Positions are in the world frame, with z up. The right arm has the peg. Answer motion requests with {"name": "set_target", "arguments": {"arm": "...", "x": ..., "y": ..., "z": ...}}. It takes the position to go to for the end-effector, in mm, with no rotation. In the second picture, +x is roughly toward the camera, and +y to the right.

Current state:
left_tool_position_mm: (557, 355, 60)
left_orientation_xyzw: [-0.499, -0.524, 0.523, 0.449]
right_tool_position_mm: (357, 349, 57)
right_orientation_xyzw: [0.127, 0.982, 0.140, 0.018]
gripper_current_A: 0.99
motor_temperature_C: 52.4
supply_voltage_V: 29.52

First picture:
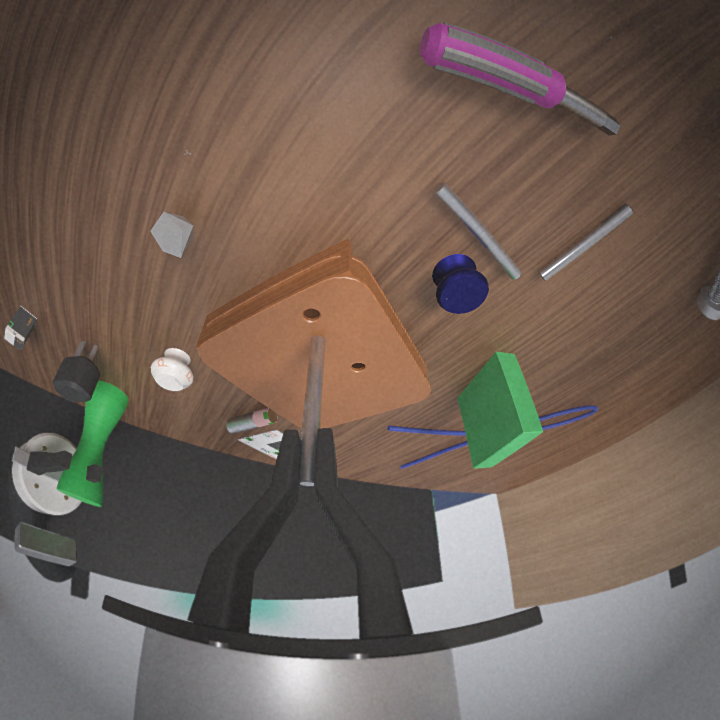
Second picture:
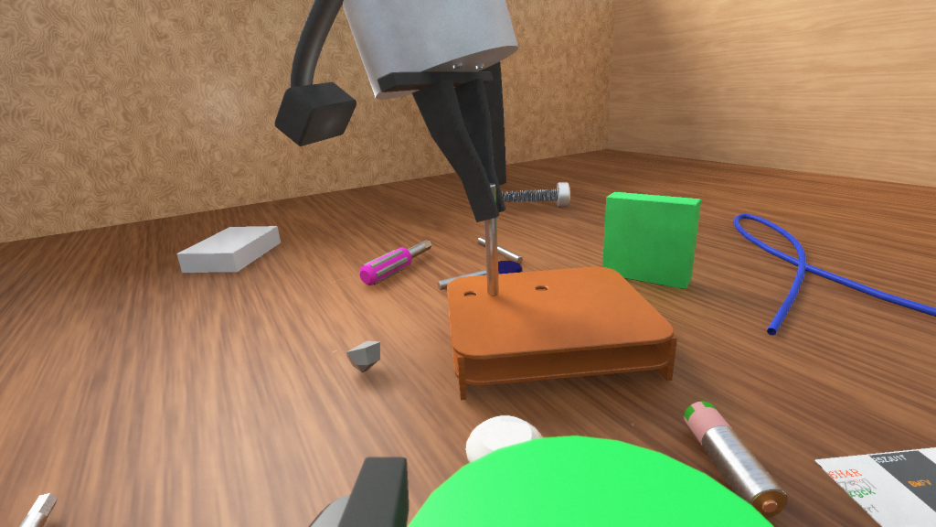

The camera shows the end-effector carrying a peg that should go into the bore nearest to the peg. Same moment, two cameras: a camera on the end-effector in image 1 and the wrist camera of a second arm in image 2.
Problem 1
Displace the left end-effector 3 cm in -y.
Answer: {"name": "set_target", "arguments": {"arm": "left", "x": 557, "y": 325, "z": 60}}

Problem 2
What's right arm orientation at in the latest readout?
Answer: [0.127, 0.982, 0.140, 0.018]
